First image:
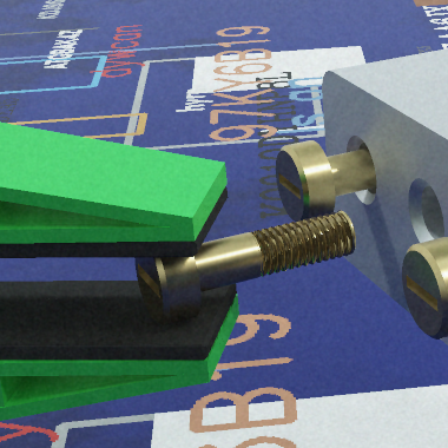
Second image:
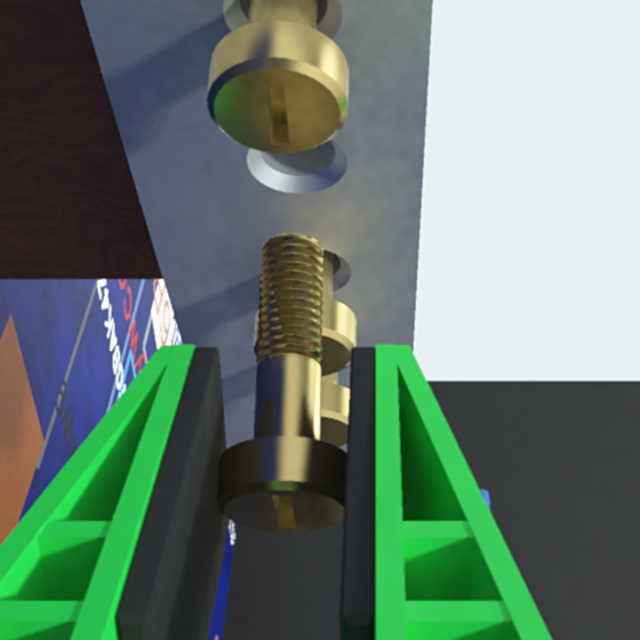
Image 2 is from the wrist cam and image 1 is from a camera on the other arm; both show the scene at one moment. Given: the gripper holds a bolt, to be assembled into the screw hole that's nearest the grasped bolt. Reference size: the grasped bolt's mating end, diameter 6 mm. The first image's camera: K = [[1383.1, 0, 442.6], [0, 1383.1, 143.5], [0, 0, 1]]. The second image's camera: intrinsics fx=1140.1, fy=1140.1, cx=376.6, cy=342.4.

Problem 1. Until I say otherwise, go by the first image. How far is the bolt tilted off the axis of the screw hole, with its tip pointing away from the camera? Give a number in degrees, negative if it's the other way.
1
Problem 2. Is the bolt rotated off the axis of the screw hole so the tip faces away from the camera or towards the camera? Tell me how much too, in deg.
away, 1 deg
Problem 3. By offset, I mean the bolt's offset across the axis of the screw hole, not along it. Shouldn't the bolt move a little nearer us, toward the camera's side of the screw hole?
Yes
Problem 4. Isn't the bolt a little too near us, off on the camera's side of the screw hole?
No
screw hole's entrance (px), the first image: x=425, y=215
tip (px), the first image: x=346, y=232
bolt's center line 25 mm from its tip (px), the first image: x=160, y=277
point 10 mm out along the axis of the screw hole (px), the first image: x=357, y=232
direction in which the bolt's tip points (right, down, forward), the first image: [0.87, -0.19, 0.46]
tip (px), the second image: x=292, y=248
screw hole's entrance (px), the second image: x=297, y=162
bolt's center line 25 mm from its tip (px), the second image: x=285, y=495
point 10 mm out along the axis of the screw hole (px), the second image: x=293, y=244
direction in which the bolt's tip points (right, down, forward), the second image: [-0.01, -0.88, 0.48]
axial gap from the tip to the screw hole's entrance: 11 mm
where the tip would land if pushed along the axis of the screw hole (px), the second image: x=296, y=157
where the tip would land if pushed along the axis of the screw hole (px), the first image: x=423, y=214
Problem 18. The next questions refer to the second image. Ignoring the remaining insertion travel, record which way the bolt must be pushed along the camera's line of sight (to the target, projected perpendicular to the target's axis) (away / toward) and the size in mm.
Away, 1 mm
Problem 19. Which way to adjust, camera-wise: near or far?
Far.
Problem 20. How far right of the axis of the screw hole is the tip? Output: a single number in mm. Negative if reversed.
0
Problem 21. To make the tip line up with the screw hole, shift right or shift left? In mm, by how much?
0 mm
